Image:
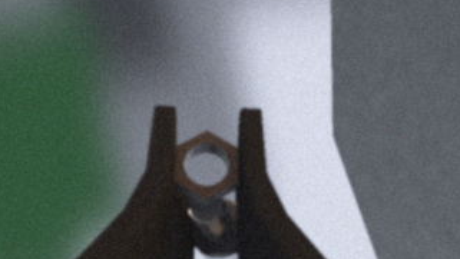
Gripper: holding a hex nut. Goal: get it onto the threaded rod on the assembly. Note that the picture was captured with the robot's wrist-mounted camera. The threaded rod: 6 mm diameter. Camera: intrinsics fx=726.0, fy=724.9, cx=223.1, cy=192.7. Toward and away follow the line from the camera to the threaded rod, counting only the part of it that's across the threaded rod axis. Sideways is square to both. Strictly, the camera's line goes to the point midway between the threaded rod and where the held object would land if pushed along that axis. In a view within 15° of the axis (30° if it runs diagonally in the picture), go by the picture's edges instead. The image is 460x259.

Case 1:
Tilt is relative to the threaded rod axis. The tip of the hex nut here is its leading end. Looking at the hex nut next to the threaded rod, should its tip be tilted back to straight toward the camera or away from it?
Its tip should be tilted back toward the camera.
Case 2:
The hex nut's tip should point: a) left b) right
b
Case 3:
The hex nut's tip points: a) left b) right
a
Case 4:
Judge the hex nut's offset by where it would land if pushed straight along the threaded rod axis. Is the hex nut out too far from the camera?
Yes
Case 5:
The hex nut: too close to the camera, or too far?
Too far
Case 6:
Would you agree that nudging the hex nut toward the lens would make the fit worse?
No
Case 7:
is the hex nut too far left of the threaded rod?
no
